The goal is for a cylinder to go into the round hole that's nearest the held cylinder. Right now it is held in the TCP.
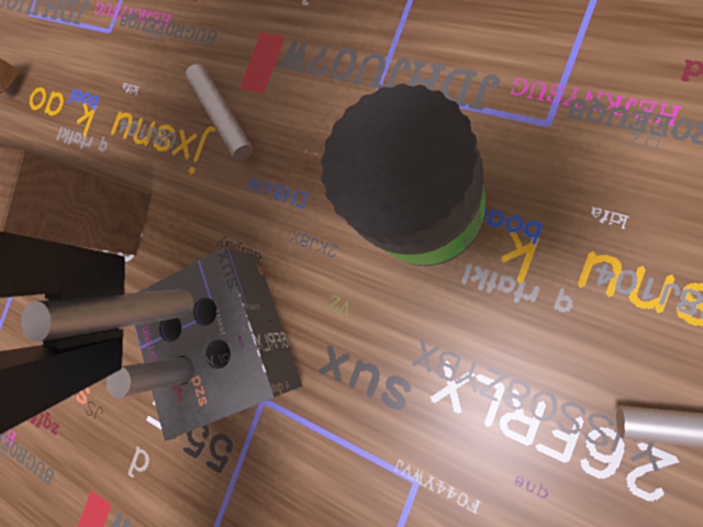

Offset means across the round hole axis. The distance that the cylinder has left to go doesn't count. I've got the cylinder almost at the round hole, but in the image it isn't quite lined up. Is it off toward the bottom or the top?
top
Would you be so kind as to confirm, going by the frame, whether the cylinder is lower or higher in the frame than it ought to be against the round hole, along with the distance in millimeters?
Higher, 2 mm
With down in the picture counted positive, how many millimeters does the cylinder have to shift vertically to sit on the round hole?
2 mm
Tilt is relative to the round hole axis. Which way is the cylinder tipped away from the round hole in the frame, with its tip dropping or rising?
rising
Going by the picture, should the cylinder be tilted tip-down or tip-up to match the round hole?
tip-down
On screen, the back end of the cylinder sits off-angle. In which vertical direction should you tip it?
Up
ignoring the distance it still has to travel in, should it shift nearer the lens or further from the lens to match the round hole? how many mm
further from the lens, 1 mm
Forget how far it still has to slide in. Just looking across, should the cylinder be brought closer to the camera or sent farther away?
farther away
